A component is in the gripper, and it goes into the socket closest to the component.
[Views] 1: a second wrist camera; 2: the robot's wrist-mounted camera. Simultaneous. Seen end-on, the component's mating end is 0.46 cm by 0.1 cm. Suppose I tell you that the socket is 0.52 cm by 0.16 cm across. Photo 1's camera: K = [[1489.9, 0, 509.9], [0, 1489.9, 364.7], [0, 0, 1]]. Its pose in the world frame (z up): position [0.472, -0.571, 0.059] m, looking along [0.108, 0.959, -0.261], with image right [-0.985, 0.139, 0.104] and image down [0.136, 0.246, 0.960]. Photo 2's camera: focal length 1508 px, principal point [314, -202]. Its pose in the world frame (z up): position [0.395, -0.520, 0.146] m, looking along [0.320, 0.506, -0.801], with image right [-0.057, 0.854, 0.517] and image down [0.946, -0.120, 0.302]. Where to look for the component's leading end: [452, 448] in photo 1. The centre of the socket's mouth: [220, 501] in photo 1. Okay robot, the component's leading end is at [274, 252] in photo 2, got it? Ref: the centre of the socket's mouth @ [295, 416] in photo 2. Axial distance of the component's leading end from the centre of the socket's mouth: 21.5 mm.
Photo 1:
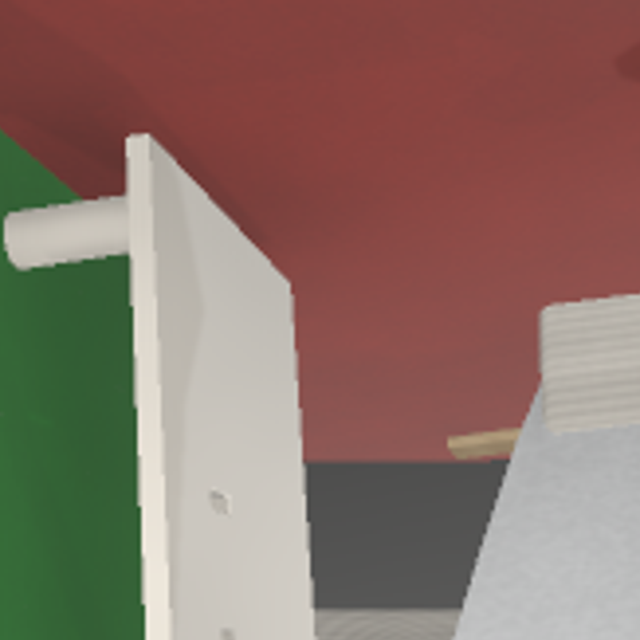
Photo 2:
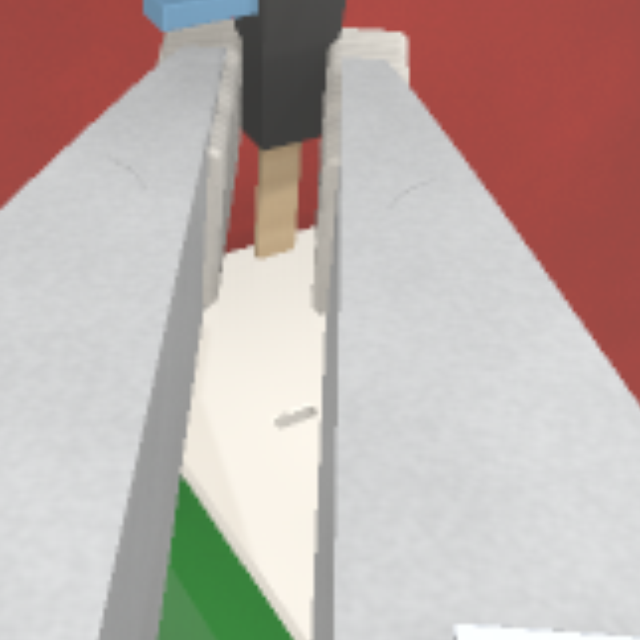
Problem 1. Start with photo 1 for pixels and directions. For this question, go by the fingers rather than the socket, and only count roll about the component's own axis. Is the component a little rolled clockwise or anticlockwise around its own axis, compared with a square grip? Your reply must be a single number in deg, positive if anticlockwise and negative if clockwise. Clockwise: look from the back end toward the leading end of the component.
31
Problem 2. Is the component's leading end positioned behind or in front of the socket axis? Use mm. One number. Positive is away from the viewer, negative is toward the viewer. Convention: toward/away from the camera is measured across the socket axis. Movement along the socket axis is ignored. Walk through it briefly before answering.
Photo 1: leading end at [452, 448], socket at [220, 501]
Photo 2: leading end at [274, 252], socket at [295, 416]
Let g be the gap along the axis, d the offset away from photo 1's camera, and s the offset downward in photo 1
s ≈ -1.9 mm
In photo 1 it looks 19.6 mm out along the axis: 0.95 g + 0.3 d = 19.6
In photo 2 it looks -3.3 mm across the axis (right is positive): 0.71 d + 0.71 s = -3.3
Solving: g = 21.5 mm, d = -2.7 mm
So: -2.7
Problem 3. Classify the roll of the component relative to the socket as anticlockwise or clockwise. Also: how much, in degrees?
2 degrees clockwise
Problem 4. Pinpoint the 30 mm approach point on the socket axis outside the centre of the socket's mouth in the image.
[557, 457]
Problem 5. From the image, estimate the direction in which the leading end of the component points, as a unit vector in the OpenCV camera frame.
[-0.98, 0.14, 0.11]
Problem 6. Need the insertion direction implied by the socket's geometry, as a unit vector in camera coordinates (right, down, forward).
[-0.98, 0.14, 0.11]
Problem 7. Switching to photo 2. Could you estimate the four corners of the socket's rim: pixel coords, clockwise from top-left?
[271, 419], [312, 403], [319, 413], [278, 428]
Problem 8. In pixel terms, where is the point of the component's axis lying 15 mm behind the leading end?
[281, 127]
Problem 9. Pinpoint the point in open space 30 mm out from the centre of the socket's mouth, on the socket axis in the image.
[311, 181]
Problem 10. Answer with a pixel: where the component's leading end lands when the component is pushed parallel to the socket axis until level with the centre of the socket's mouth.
[264, 418]
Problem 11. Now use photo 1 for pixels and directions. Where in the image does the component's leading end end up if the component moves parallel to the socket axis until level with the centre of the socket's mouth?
[207, 481]
